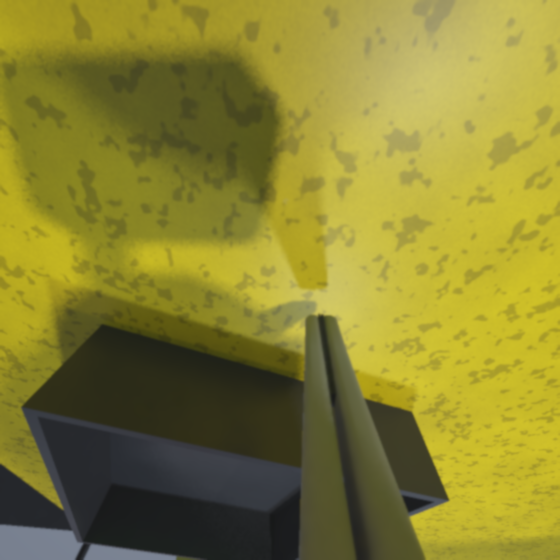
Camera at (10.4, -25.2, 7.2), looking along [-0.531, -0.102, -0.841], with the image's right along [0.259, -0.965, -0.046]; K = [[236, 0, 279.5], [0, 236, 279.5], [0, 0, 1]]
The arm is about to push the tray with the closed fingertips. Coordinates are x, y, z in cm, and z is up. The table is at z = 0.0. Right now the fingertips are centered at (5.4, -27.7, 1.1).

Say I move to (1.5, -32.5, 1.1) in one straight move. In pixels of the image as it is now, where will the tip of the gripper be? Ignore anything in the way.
(389, 405)

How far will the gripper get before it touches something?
All the way
